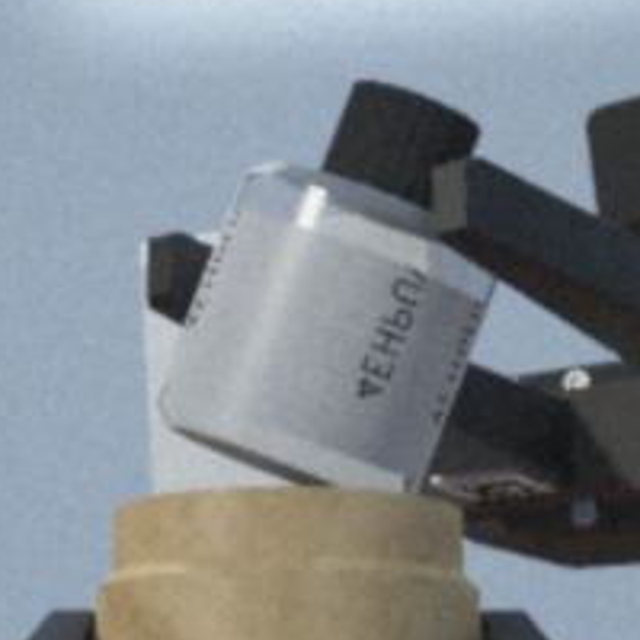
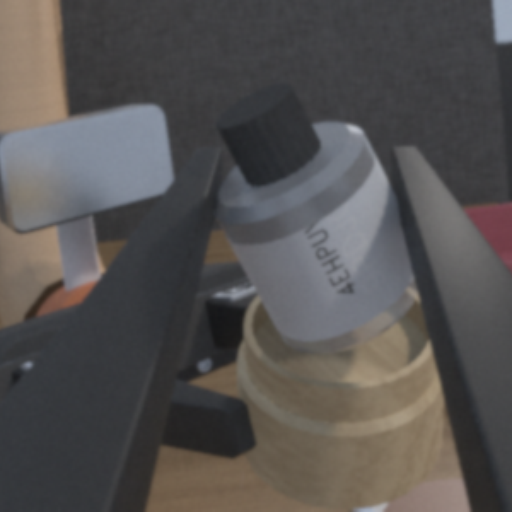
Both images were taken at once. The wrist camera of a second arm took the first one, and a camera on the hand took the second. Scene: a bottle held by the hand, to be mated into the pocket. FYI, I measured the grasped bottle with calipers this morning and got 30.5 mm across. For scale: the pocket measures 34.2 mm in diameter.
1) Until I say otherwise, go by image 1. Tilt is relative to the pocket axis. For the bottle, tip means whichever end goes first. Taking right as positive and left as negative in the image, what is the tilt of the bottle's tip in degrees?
-21°
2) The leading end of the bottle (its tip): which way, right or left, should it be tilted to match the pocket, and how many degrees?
Right, 21°
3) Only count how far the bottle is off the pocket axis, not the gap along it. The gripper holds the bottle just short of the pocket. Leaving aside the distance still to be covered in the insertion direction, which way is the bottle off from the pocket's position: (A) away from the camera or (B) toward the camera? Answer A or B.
A
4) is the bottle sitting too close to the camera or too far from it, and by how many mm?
too far from the camera, 3.3 mm
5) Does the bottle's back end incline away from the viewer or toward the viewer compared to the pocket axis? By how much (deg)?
Toward, 15°
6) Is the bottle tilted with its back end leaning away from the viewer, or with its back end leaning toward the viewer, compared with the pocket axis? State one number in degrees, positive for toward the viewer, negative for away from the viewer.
15
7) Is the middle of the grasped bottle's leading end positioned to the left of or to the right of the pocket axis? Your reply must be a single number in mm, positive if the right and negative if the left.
-1.1
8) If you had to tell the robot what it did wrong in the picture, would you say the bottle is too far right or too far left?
I'd say it's too far left.
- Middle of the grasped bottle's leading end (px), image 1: [277, 468]
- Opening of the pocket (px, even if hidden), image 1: [288, 516]
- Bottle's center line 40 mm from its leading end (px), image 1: [408, 131]
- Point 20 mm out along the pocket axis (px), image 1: [288, 337]
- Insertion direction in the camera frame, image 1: [0.00, 0.96, -0.27]
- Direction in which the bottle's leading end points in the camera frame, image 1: [-0.36, 0.93, -0.01]
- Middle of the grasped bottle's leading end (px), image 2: [356, 299]
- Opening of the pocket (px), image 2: [340, 320]
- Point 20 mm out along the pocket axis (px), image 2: [341, 225]
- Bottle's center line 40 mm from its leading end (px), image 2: [260, 118]
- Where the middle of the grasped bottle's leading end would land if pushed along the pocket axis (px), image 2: [355, 327]
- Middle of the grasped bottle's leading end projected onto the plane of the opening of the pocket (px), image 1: [277, 521]
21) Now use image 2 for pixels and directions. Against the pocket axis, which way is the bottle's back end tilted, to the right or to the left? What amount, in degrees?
Left, 26°
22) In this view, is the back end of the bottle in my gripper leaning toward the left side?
Yes
